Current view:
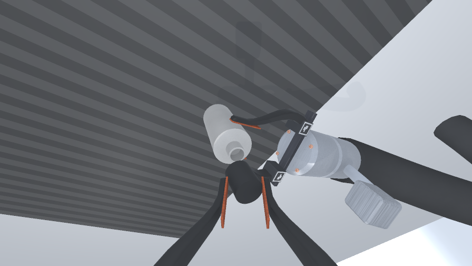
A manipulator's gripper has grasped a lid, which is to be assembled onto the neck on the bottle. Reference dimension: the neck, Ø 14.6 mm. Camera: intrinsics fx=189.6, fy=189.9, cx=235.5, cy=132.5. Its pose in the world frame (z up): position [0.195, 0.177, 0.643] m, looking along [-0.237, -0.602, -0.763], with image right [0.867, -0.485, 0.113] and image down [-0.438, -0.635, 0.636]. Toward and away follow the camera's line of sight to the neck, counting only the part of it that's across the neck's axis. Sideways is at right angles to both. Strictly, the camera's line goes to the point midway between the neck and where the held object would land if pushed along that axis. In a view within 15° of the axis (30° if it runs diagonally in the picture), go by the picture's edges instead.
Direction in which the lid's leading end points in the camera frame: [-0.34, -0.42, 0.84]
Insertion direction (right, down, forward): [-0.26, -0.40, 0.88]
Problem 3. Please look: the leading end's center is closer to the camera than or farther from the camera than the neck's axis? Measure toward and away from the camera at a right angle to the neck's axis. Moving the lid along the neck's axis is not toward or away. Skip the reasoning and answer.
Farther
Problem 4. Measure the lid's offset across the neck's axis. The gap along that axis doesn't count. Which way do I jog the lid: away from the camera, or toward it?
toward
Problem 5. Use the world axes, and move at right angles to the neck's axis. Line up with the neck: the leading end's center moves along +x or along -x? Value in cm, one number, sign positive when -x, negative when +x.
-0.6
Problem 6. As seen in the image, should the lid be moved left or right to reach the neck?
Right
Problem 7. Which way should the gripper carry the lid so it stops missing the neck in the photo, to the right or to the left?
It should carry it to the right.
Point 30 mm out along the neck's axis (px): [248, 177]
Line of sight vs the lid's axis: 42°
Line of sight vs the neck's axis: 35°
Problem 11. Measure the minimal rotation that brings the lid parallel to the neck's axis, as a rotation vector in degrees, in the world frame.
[-4, -3, 1]
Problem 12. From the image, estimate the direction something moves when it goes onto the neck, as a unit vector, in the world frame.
[-0.26, -0.15, -0.96]
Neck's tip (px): [237, 155]
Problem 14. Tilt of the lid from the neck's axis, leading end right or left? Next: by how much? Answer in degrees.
4° left
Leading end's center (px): [237, 171]
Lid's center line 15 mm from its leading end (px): [244, 184]
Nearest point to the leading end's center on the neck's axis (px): [243, 166]
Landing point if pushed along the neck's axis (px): [232, 159]
